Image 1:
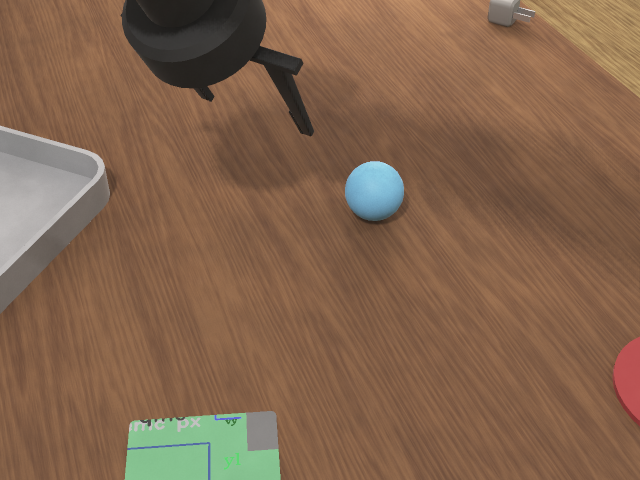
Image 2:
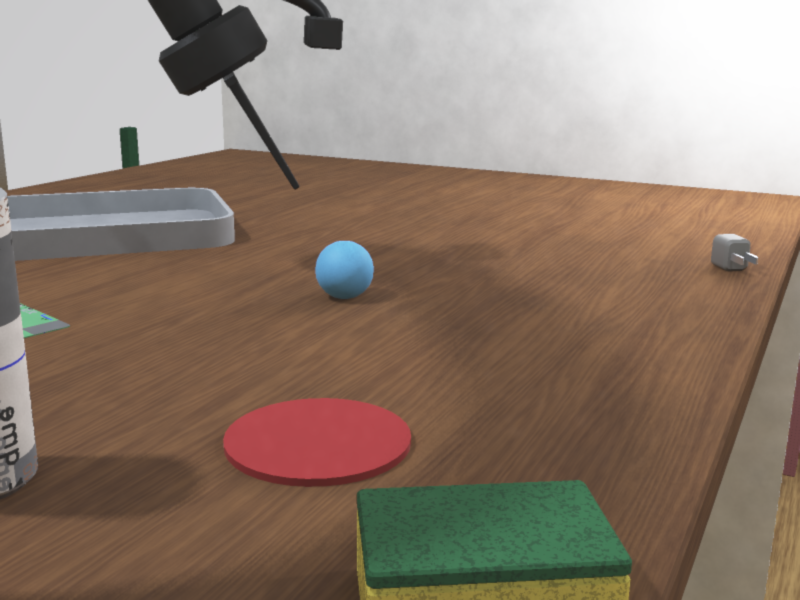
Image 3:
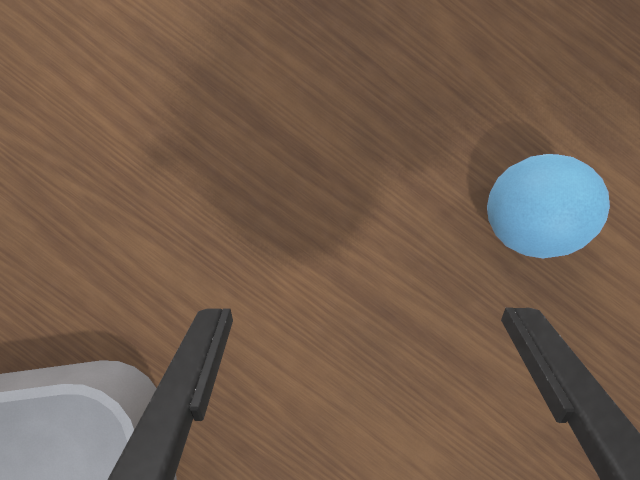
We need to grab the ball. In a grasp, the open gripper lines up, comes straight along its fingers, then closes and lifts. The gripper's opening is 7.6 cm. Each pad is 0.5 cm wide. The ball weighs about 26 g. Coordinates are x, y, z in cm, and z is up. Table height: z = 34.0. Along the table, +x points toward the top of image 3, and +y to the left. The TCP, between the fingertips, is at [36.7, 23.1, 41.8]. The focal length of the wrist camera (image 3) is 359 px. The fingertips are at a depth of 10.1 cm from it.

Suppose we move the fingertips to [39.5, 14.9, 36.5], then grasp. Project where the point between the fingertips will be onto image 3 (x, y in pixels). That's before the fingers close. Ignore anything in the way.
[550, 215]

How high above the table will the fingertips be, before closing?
2.5 cm

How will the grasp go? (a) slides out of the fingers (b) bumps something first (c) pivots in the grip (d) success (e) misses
d
